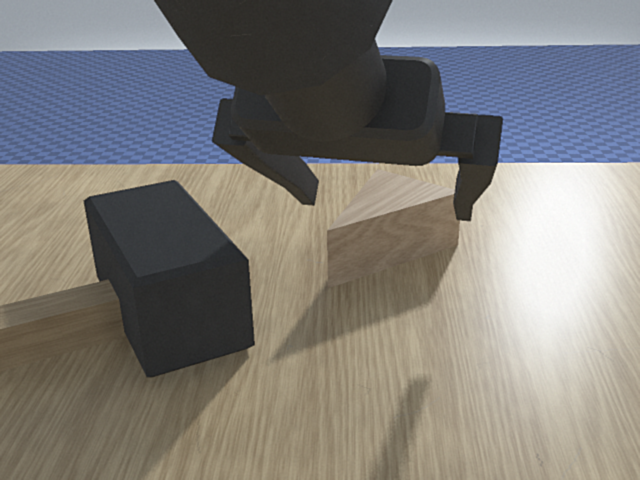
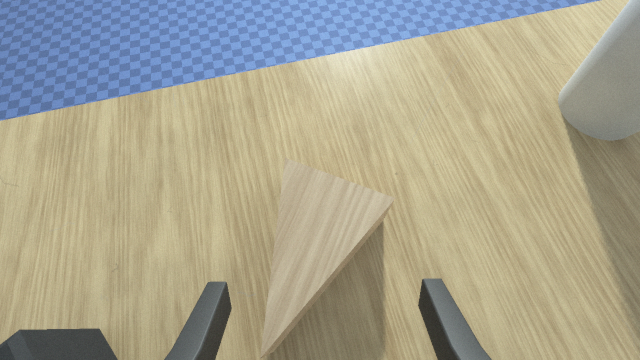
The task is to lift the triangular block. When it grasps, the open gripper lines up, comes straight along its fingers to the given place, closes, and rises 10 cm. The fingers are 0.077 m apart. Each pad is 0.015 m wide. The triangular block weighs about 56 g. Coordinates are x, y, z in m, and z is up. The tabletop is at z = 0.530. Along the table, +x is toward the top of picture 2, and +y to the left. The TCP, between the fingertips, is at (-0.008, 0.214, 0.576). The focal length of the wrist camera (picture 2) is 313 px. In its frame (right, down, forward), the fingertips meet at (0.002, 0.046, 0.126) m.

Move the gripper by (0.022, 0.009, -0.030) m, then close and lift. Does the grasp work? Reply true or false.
true
